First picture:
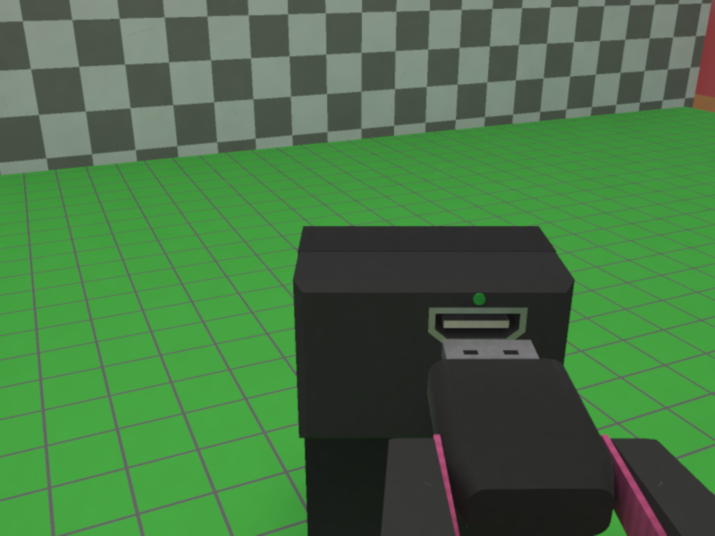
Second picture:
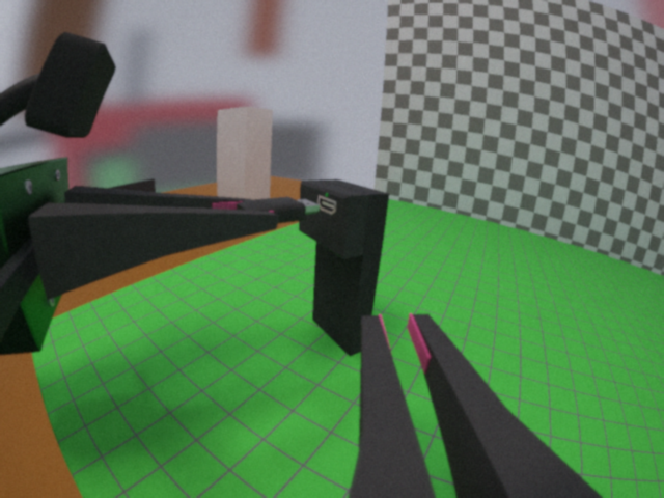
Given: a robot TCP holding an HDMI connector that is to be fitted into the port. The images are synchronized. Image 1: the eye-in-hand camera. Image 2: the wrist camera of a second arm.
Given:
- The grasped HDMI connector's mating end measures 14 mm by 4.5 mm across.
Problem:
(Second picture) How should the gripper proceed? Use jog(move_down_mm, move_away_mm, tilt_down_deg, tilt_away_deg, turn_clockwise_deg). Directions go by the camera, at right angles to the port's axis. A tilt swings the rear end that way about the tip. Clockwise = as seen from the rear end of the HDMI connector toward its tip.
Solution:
jog(-0.1, 0.0, 0, 0, 0)
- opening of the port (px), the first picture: (477, 326)
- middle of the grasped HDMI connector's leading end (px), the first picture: (485, 351)
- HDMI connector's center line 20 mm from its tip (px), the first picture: (510, 425)
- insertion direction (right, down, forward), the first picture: [0.00, -0.39, 0.92]
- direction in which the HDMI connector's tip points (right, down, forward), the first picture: [0.00, -0.39, 0.92]
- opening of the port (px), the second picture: (326, 205)
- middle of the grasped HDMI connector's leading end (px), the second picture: (312, 206)
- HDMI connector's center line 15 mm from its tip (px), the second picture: (285, 209)
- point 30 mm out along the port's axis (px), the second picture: (272, 210)
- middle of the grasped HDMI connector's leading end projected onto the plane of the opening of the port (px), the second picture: (326, 205)
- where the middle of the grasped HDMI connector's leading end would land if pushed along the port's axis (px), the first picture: (477, 327)
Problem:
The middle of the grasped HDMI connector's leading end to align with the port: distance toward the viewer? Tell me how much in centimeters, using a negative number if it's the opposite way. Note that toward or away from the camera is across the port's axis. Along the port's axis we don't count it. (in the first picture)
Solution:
0.01
